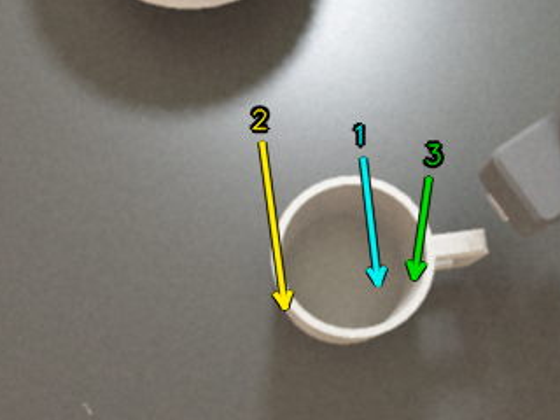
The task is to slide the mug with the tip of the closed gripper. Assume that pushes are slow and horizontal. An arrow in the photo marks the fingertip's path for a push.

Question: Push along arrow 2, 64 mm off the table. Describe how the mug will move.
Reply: It slides, and turns counterclockwise by about 35° (seen from above).
